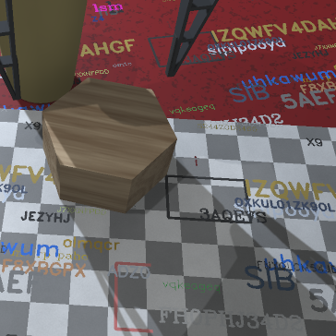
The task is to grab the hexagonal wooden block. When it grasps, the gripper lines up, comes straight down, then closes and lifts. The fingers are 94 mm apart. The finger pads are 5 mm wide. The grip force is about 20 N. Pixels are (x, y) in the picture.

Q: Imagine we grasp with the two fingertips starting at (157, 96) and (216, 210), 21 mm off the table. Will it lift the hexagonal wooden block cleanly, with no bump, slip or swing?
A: No.
